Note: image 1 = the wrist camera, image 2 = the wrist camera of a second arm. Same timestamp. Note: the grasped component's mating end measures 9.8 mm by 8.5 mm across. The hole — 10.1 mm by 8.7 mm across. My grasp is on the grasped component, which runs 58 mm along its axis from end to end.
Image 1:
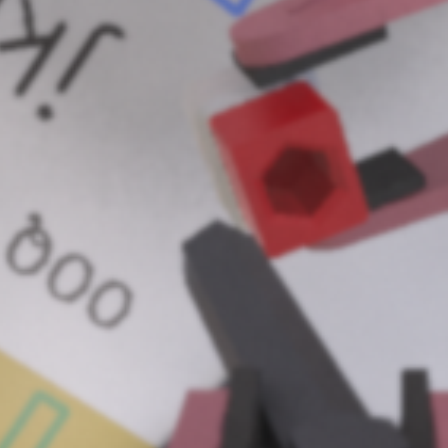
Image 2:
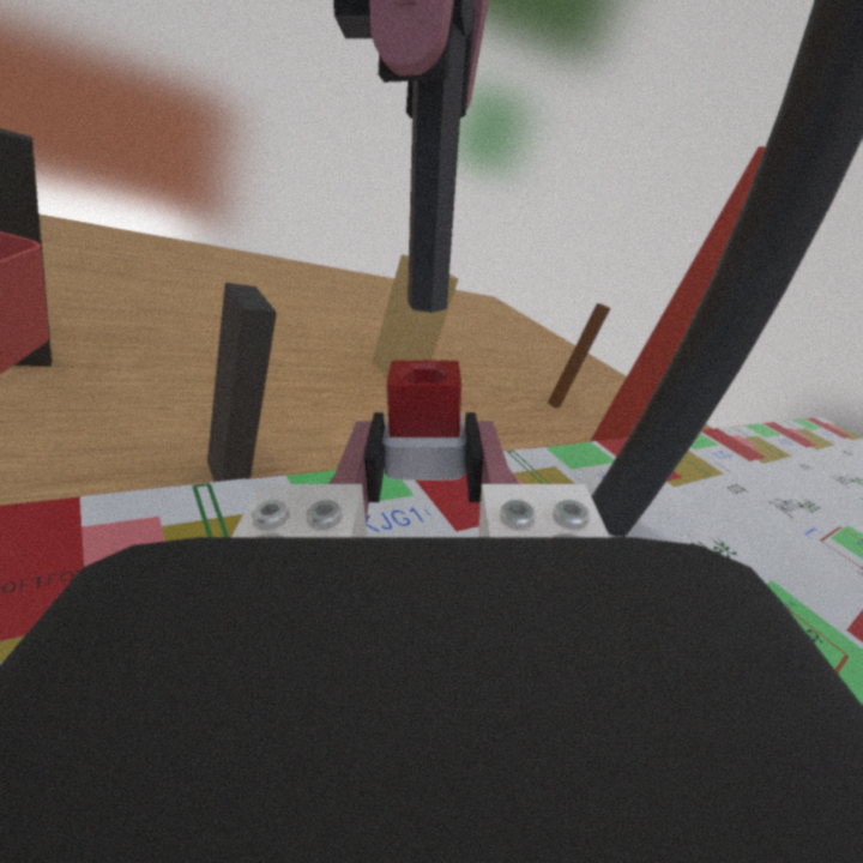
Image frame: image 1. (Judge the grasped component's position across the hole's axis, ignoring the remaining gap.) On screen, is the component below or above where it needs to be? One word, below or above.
below
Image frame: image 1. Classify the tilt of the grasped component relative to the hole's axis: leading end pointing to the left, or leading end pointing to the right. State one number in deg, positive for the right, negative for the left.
1
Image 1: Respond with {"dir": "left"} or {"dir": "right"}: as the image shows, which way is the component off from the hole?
{"dir": "left"}
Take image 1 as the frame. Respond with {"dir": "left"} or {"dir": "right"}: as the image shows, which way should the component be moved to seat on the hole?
{"dir": "right"}
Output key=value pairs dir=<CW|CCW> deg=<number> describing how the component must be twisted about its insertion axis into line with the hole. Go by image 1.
dir=CCW deg=17
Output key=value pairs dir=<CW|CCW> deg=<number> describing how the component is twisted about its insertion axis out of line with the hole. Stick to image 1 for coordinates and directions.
dir=CW deg=17
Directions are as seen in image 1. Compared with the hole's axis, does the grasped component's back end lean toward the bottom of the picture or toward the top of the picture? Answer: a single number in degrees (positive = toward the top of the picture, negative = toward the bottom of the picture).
3
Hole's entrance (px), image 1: (302, 186)
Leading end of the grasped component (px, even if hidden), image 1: (218, 257)
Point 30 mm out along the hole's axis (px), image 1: (380, 285)
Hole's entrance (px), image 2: (424, 372)
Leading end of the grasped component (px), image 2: (426, 307)
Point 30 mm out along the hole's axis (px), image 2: (423, 224)
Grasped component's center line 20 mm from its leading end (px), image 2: (431, 213)
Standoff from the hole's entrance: 10.5 mm
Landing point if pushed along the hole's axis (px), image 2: (427, 350)
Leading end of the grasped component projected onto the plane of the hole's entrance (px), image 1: (199, 223)
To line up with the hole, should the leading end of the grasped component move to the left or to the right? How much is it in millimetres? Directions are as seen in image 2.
0.7 mm left
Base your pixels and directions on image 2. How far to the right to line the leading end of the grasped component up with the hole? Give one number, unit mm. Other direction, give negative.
-0.7
